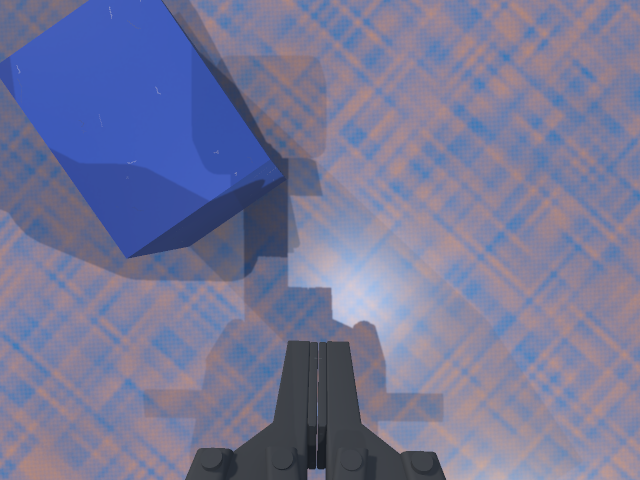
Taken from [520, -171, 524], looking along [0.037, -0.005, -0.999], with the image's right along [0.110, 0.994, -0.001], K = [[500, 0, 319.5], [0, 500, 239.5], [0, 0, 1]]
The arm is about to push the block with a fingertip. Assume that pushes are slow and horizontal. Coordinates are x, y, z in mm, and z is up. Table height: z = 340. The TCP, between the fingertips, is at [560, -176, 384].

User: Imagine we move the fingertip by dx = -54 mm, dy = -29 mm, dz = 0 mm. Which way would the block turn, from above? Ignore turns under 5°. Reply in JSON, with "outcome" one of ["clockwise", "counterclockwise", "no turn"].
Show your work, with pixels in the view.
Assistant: The push goes from [318, 365] to [195, 187].
In the view, it goes mostly up.
The center of mass is at [168, 134]. Projected to the push's height, it's at [153, 126].
The push's line passes through the center of mass.
Pushing up, through the center of mass, slides it with almost no turn.
Answer: {"outcome": "no turn"}
